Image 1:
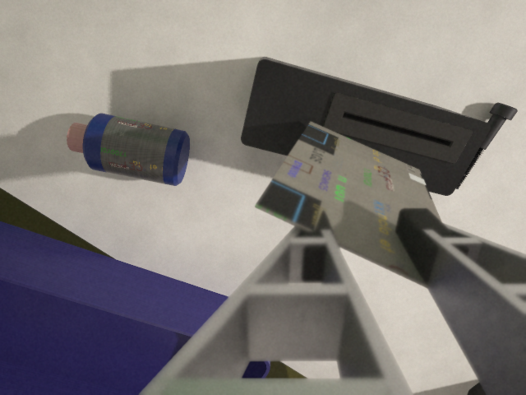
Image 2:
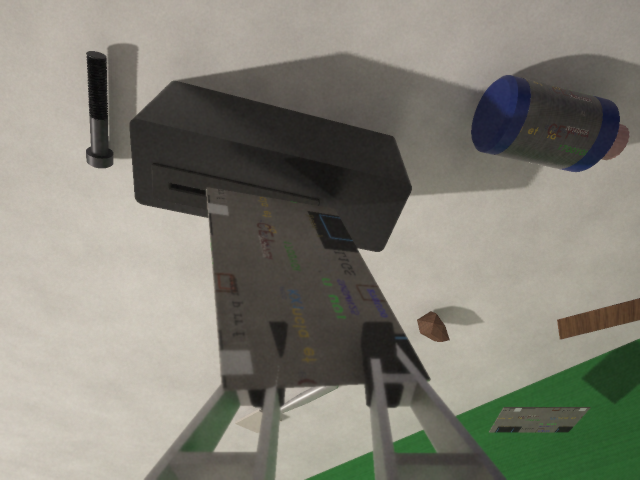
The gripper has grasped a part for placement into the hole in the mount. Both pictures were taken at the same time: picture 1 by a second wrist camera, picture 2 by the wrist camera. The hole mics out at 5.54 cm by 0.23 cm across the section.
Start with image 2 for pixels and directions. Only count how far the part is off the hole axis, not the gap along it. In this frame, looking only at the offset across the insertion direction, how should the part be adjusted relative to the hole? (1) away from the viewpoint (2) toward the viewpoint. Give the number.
1
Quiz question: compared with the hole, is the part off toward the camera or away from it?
Toward it
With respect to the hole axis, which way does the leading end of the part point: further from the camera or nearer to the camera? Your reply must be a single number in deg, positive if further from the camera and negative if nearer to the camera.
6
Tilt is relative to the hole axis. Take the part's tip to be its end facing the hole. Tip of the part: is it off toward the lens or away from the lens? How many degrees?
Away from the lens, 6°
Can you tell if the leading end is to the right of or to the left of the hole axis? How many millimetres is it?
Right, 15 mm
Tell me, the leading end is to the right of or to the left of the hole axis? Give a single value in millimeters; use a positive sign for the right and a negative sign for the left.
15
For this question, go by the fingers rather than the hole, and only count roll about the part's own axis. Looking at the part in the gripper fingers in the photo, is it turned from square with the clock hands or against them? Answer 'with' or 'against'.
with
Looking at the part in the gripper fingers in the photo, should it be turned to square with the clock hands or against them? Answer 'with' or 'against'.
against
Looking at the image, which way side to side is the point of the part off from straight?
Left
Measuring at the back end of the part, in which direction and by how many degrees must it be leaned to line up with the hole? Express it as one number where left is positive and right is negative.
+15°
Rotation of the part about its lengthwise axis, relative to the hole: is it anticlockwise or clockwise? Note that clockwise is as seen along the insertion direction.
Clockwise
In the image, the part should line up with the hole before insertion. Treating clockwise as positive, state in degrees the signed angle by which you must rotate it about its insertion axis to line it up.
-6°
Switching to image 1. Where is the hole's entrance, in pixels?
[398, 130]
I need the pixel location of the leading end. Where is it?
[363, 145]
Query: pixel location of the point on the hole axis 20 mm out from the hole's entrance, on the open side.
[416, 141]
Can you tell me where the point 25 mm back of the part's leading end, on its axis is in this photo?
[363, 164]
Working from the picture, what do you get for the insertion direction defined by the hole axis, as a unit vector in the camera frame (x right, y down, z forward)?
[0.00, -0.45, 0.89]
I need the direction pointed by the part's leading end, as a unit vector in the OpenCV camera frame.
[0.27, -0.45, 0.85]
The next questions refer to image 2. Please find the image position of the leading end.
[275, 199]
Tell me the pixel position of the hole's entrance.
[236, 200]
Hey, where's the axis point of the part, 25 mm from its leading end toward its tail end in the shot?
[287, 234]
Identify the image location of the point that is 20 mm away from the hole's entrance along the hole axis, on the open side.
[227, 227]
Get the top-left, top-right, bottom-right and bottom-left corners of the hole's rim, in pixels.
[170, 183], [299, 211], [298, 215], [170, 188]
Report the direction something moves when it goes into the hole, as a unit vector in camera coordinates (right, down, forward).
[0.00, -0.64, 0.77]
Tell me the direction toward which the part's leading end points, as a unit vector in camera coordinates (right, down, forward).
[-0.27, -0.60, 0.75]
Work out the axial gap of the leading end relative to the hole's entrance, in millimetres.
8 mm
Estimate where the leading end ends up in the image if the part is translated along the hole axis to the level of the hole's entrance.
[276, 189]
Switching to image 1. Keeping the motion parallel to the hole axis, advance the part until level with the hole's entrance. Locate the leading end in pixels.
[359, 141]
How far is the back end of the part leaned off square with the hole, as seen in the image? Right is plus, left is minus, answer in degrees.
-16°
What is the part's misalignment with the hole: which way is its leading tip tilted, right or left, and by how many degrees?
Right, 16 degrees
